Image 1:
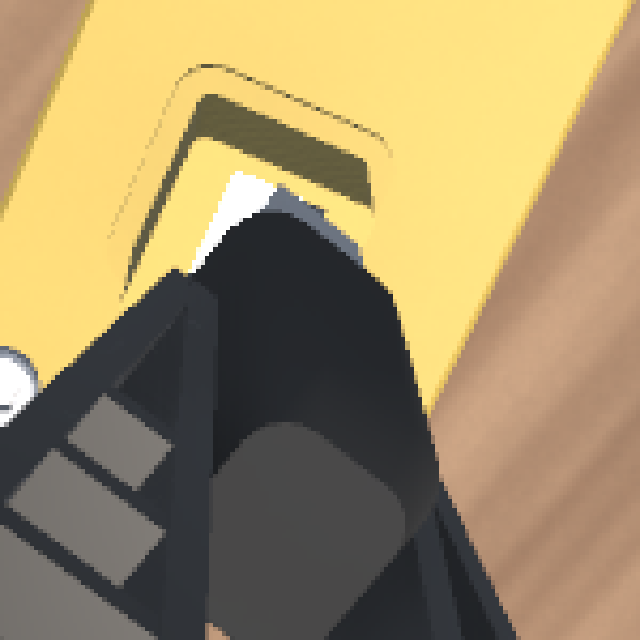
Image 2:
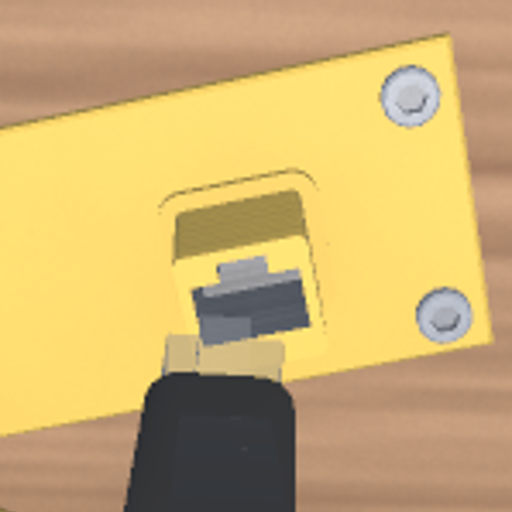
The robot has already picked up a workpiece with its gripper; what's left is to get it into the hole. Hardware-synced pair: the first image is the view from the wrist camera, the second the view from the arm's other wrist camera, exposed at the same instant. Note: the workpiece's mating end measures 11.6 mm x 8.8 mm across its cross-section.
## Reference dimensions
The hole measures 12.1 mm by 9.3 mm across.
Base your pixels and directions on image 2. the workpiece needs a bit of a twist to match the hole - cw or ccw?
ccw
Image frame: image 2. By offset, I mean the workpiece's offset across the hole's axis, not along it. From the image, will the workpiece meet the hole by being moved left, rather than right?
No
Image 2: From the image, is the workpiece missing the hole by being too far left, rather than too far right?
Yes
